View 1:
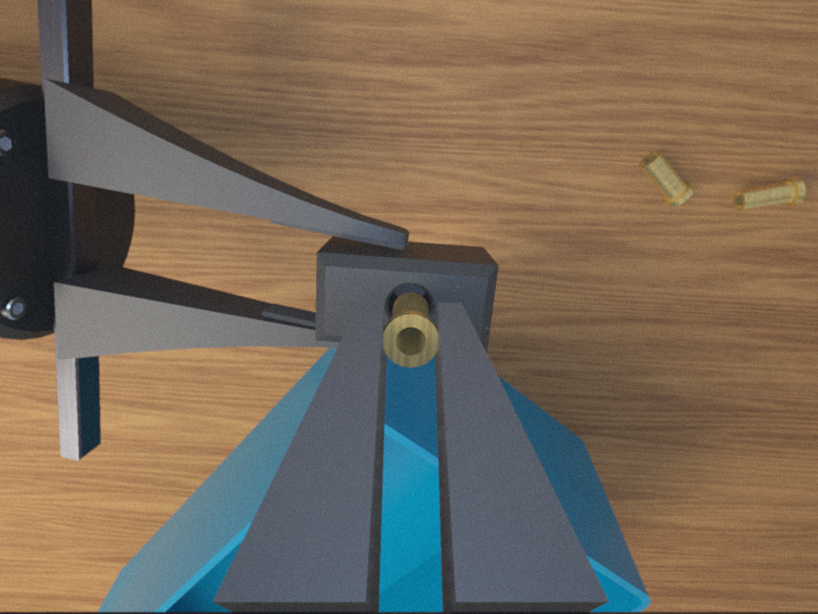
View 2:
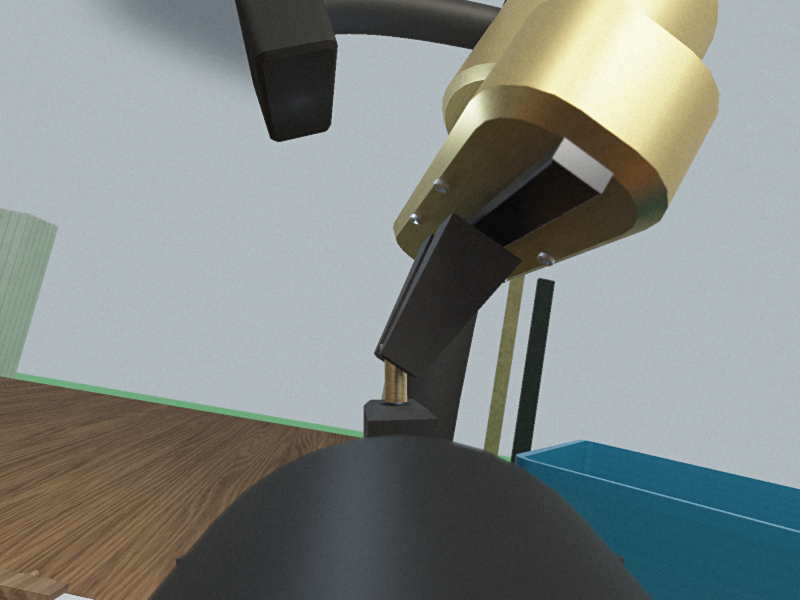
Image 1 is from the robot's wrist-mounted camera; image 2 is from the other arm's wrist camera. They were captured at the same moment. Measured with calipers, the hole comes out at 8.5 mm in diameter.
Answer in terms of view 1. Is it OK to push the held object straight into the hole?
Yes. It's lined up and straight, so slide it straight in.
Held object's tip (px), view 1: [410, 309]
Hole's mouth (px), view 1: [409, 306]
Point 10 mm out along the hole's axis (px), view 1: [409, 323]
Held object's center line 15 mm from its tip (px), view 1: [410, 336]
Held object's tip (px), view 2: [396, 401]
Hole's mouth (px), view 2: [395, 403]
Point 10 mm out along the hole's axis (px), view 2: [394, 370]
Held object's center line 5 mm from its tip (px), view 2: [395, 384]
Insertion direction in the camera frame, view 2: [0.01, 0.99, -0.11]
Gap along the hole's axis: 1 mm
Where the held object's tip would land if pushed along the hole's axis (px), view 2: [396, 403]
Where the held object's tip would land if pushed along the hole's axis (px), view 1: [410, 307]
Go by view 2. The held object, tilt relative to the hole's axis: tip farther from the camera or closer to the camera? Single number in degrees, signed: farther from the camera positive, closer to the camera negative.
0
